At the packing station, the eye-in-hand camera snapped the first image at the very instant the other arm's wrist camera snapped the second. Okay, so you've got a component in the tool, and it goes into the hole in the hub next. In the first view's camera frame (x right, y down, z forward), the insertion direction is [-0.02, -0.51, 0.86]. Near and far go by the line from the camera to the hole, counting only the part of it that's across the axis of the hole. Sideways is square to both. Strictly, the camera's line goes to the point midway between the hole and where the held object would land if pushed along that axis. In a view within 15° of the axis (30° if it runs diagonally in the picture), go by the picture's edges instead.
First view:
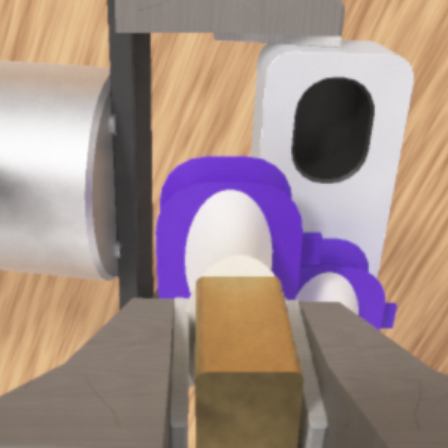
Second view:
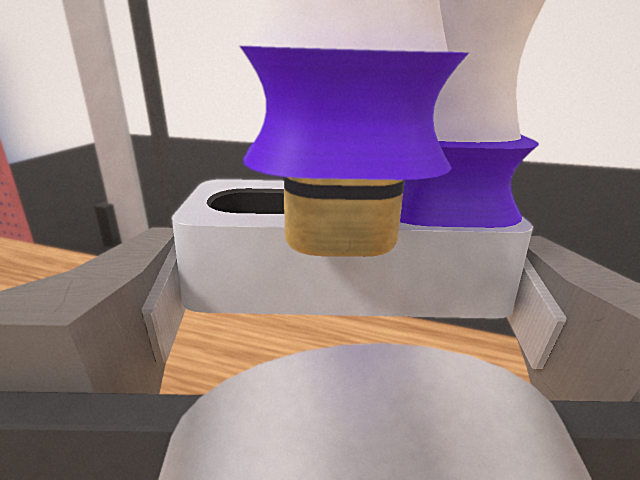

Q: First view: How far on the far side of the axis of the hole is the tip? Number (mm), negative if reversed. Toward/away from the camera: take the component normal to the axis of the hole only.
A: 6.0
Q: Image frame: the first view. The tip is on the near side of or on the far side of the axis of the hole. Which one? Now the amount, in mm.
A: far side, 6.0 mm
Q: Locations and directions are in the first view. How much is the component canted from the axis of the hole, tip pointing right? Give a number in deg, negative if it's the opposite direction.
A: 0
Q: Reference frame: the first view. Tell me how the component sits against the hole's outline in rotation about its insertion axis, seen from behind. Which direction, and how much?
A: Counterclockwise, 2 degrees
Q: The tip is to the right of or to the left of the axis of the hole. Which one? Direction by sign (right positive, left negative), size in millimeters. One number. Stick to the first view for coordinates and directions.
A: -29.1
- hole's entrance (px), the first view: (332, 132)
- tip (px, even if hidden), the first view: (223, 203)
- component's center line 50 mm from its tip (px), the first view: (233, 308)
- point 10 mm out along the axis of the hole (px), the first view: (341, 145)
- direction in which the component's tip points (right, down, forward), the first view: [-0.02, -0.51, 0.86]
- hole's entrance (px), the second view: (260, 200)
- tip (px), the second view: (340, 240)
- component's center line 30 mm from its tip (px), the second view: (349, 60)
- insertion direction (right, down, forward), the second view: [-0.03, 0.91, 0.40]
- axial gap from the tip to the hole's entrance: 1.0 mm
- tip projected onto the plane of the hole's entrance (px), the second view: (340, 245)
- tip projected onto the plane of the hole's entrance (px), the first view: (222, 201)
